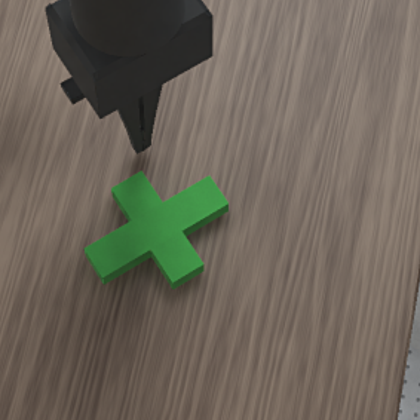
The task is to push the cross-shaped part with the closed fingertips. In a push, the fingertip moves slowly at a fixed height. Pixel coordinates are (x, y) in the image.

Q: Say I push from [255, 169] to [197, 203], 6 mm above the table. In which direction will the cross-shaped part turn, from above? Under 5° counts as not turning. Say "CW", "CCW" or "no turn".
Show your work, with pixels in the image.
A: In the image, it goes mostly left.
The center of mass is at [157, 229].
The push's line passes through the center of mass.
Pushing left, through the center of mass, slides it with almost no turn.
Answer: no turn
